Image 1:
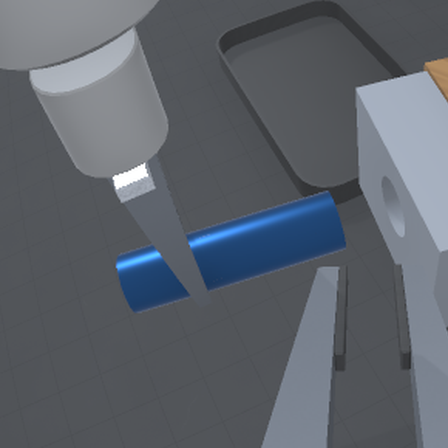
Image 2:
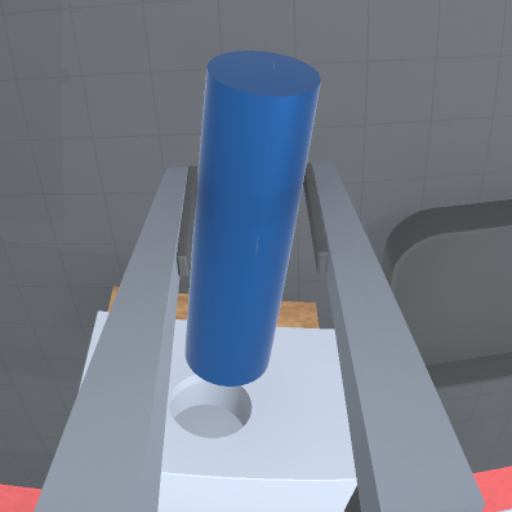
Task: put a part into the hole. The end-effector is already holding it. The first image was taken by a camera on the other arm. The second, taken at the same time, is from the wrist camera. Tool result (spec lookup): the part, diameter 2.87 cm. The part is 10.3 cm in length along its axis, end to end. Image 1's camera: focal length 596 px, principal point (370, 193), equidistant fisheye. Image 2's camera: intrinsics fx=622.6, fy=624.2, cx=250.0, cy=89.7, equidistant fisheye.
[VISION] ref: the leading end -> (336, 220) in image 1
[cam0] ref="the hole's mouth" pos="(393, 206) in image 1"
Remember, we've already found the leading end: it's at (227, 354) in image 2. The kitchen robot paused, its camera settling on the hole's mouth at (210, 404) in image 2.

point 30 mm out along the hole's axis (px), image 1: (332, 224)
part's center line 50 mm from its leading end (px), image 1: (234, 251)
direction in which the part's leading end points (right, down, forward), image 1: [0.94, -0.29, 0.19]
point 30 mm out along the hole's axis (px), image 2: (216, 353)
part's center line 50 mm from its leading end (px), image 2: (242, 240)
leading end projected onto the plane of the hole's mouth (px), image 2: (221, 399)
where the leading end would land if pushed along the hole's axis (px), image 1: (390, 203)

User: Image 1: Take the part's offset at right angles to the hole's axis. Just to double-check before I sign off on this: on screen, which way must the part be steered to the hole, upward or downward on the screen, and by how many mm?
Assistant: Downward, 1.6 mm

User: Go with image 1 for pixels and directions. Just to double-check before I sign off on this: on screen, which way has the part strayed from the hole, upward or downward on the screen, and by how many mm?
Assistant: Upward, 1.6 mm

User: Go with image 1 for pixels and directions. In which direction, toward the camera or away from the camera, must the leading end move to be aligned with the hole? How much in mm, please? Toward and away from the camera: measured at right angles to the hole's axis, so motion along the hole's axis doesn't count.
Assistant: toward, 4.2 mm

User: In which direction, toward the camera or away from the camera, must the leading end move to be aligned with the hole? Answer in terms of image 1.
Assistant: toward

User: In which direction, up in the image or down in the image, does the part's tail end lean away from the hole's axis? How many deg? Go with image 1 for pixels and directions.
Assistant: down, 1°

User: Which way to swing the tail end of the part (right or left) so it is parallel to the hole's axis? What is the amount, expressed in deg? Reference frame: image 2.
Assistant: 0°

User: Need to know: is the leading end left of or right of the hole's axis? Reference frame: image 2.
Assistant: right

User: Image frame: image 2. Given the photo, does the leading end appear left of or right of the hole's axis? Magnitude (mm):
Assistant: right, 3.6 mm
